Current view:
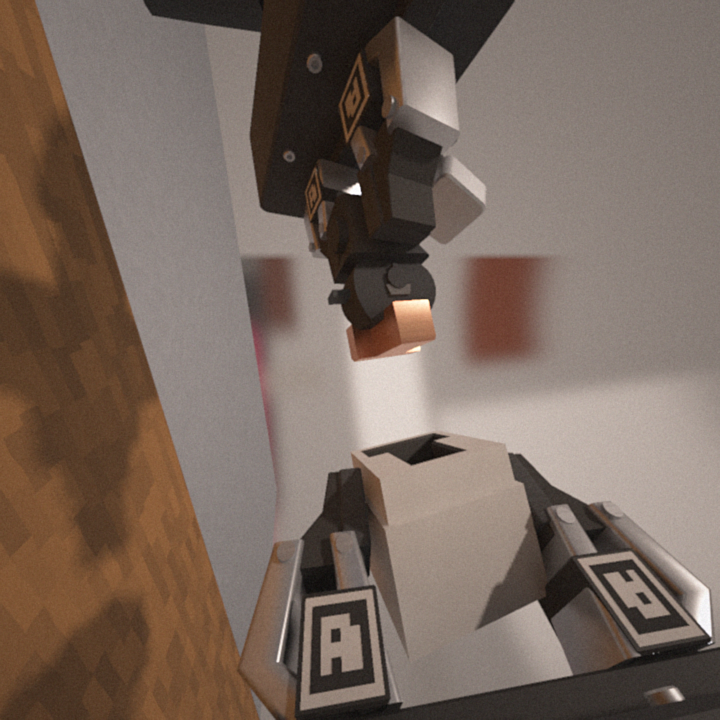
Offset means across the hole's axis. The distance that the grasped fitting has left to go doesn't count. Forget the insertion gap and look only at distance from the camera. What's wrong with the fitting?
Too close to the camera.
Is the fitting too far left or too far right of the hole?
right
